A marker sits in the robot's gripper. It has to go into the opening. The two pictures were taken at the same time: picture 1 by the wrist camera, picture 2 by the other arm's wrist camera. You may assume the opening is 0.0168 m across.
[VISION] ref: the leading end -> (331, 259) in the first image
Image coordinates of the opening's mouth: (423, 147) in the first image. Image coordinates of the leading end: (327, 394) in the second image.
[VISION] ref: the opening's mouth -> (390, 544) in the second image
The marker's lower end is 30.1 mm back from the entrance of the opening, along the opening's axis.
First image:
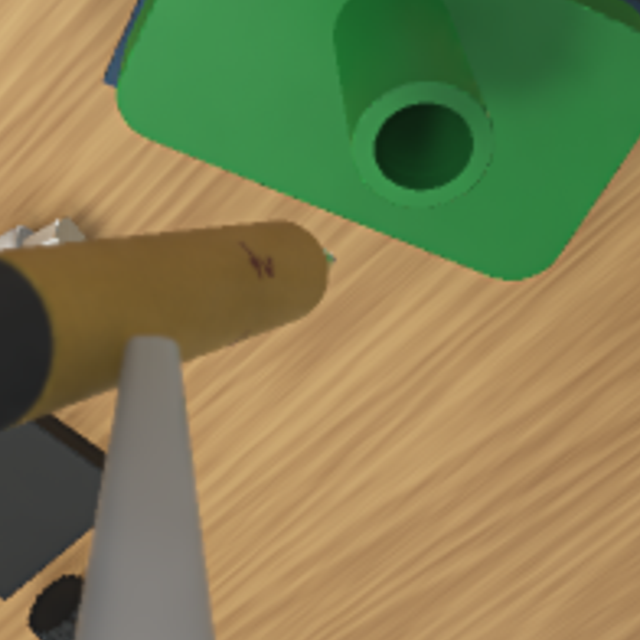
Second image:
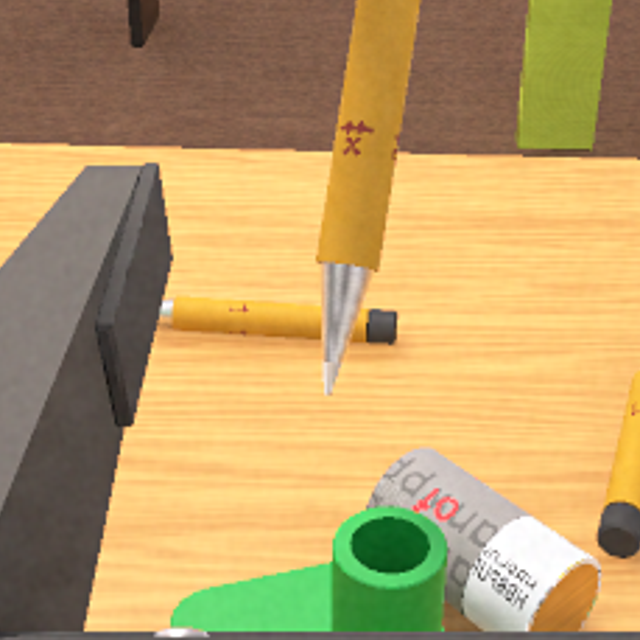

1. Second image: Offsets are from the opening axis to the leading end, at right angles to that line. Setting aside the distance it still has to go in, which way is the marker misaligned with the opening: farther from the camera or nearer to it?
Farther

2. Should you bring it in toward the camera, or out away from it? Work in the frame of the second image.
In toward the camera

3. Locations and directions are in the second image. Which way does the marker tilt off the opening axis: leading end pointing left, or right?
Left

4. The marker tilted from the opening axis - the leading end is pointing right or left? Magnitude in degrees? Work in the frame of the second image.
Left, 7°

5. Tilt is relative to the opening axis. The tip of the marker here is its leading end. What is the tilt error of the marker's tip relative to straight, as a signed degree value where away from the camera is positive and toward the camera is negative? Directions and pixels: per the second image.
-34°

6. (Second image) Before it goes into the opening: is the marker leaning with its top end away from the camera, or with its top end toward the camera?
away

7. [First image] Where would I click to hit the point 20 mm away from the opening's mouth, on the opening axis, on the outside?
(439, 208)

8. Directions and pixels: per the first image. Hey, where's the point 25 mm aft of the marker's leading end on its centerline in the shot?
(282, 270)

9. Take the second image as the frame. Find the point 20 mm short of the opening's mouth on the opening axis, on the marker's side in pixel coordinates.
(393, 469)

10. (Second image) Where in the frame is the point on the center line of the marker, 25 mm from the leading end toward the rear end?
(346, 274)

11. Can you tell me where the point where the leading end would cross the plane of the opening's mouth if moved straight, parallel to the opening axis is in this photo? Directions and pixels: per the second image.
(325, 507)

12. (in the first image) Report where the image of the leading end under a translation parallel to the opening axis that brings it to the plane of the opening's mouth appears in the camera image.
(320, 162)

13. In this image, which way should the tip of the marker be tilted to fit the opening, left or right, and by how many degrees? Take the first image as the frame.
Left, 13 degrees

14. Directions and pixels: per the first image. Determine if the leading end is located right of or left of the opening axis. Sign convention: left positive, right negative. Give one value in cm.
+1.8
